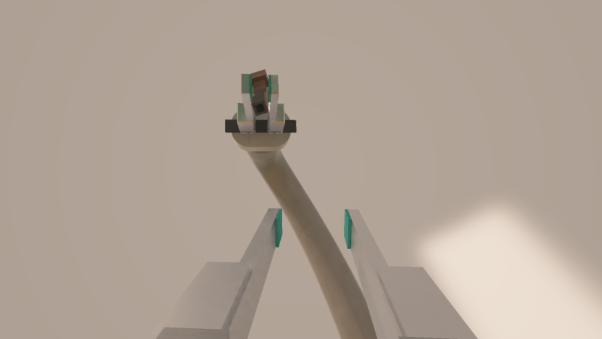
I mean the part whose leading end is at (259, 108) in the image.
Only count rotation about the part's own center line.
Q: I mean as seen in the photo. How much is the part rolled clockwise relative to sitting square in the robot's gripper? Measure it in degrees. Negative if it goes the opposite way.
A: -18
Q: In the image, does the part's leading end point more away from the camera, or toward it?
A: Toward
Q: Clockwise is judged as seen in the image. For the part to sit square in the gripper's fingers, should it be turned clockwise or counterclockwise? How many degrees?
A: 18 deg clockwise
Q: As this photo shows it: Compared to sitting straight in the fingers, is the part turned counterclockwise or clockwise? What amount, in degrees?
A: 18 deg counterclockwise
